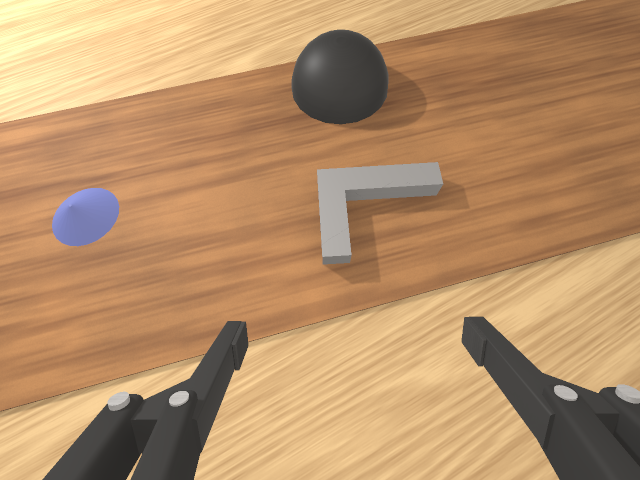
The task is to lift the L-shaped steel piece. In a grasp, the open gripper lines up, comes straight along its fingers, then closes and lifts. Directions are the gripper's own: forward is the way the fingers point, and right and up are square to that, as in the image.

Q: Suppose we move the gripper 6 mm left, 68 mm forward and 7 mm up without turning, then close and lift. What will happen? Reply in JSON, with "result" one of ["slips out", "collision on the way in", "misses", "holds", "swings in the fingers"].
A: {"result": "holds"}

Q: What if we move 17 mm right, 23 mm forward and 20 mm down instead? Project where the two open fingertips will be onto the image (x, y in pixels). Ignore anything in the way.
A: (300, 341) and (474, 338)

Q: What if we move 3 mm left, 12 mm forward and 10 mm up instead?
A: (245, 295) and (444, 291)

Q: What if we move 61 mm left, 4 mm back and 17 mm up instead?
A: (66, 299) and (294, 295)

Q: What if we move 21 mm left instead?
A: (192, 334) and (405, 330)

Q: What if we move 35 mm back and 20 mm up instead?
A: (207, 344) and (531, 339)

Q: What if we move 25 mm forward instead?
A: (260, 301) and (438, 297)

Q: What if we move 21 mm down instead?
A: (252, 378) and (456, 375)

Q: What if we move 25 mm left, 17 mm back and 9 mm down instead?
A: (162, 389) and (404, 385)
